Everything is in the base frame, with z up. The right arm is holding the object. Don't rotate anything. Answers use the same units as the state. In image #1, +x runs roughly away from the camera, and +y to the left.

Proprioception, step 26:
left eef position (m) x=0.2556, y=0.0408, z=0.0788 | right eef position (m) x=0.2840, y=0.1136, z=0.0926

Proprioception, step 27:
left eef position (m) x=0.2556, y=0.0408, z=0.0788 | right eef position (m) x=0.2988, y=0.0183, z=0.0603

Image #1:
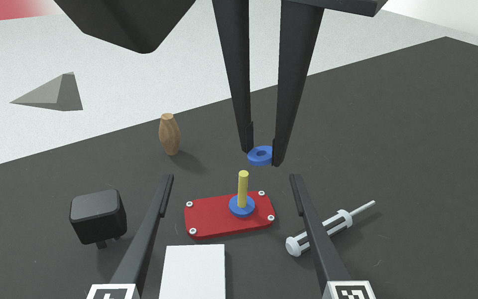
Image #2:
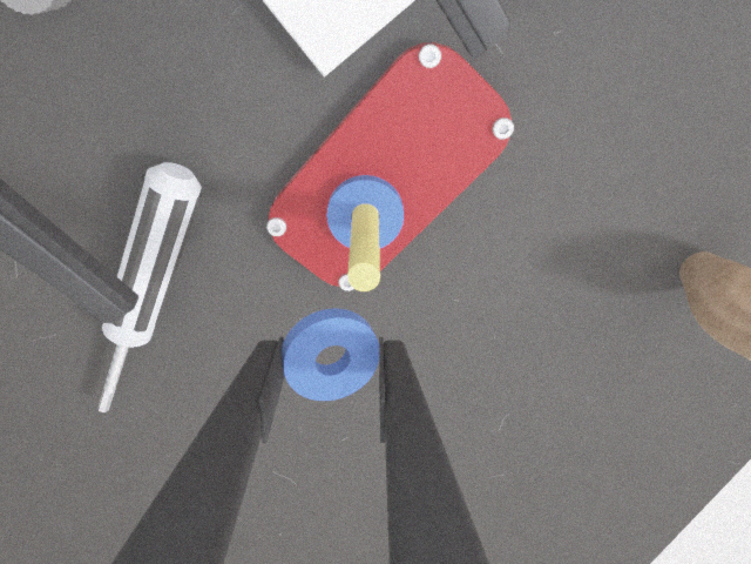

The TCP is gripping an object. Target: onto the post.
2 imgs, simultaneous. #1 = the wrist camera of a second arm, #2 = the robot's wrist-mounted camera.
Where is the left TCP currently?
x=0.2556, y=0.0408, z=0.0788
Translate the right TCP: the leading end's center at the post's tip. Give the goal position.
x=0.2922, y=0.0327, z=0.0486
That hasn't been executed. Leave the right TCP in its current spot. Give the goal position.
x=0.2988, y=0.0183, z=0.0603
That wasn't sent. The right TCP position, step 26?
x=0.2840, y=0.1136, z=0.0926
